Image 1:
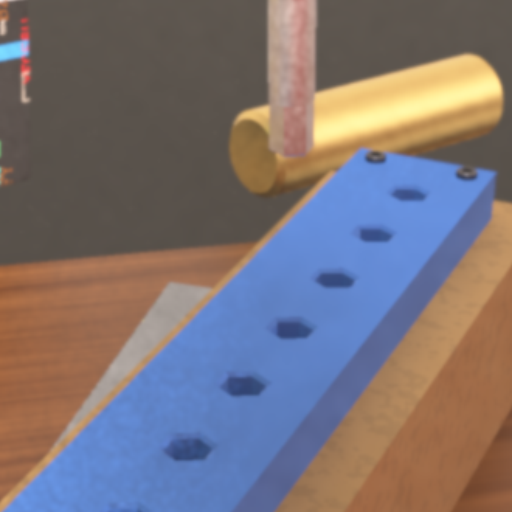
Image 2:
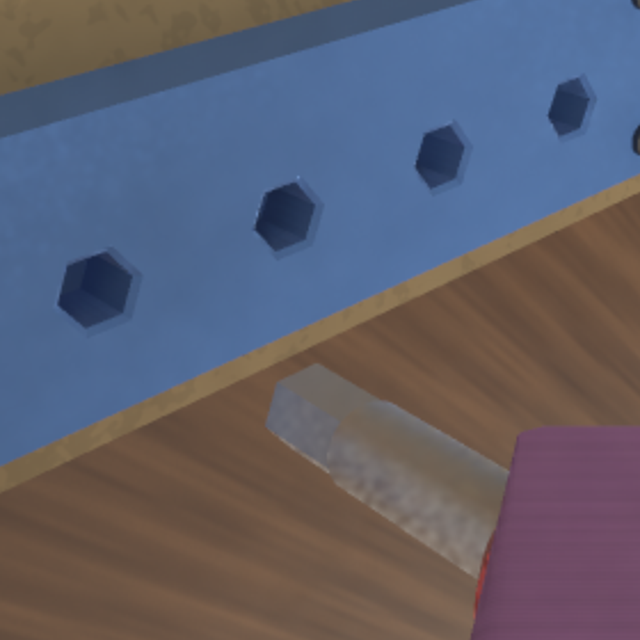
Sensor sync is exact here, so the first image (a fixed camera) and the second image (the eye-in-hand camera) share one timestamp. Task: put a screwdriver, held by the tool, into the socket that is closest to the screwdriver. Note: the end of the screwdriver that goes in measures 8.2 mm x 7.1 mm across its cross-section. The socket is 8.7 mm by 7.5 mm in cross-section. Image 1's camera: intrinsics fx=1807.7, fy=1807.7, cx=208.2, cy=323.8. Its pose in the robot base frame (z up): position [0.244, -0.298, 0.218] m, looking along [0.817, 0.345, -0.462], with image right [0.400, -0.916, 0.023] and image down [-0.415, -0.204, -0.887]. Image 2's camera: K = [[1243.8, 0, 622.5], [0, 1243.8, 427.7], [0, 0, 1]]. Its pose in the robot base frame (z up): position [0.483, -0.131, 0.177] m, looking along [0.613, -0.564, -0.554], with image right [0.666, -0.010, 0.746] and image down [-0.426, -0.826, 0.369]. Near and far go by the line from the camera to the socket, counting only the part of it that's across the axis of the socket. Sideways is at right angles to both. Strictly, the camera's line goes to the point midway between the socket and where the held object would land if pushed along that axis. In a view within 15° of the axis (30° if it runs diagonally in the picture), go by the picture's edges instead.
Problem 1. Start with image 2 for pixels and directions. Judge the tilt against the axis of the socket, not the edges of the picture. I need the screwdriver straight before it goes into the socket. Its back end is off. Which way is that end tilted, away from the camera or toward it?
Toward the camera.
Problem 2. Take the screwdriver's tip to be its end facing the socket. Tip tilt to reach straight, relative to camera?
3° toward the camera.
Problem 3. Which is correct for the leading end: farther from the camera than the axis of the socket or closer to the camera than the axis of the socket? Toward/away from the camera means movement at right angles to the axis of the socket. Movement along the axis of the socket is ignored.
Closer
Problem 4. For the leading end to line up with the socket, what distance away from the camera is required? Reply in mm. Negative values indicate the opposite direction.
1.4
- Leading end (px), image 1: (291, 149)
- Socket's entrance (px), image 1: (291, 327)
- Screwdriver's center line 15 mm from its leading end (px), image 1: (291, 72)
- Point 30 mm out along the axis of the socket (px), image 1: (298, 183)
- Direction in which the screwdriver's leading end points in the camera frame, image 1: [0.02, 0.87, 0.49]
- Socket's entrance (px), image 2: (99, 292)
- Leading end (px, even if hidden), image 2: (302, 404)
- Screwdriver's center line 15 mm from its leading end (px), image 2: (405, 469)
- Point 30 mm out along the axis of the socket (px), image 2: (265, 392)
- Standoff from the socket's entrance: 36.4 mm
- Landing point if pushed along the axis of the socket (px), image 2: (92, 280)
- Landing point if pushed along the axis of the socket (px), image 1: (283, 326)
